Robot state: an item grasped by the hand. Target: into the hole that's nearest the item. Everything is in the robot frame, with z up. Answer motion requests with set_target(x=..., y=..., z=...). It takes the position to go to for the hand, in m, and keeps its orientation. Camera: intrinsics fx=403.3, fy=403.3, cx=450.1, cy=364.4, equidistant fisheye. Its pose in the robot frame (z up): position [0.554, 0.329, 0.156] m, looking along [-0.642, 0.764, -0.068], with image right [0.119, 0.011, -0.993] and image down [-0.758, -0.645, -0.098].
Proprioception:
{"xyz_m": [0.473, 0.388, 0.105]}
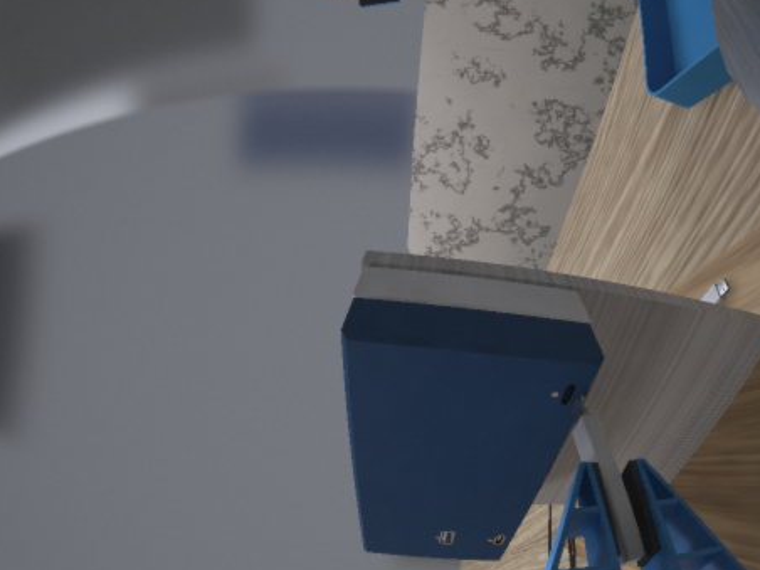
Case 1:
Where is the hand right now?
[0.473, 0.388, 0.105]
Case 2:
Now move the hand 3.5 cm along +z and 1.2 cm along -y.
set_target(x=0.473, y=0.376, z=0.140)
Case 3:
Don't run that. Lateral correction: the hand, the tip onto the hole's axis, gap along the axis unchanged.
set_target(x=0.475, y=0.388, z=0.109)
